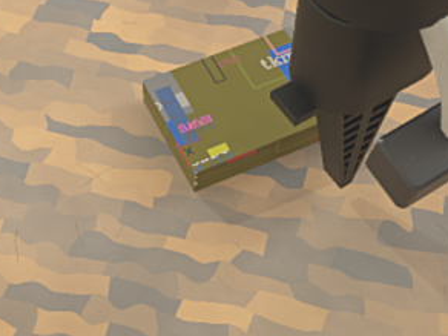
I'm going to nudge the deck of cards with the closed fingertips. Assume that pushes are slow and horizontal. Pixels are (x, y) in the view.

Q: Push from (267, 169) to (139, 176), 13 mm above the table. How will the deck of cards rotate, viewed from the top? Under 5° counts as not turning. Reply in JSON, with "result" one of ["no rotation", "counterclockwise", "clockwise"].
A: {"result": "clockwise"}

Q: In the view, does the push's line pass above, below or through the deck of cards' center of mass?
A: Below it

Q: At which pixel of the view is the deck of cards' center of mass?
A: (244, 105)

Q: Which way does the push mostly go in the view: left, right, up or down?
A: left
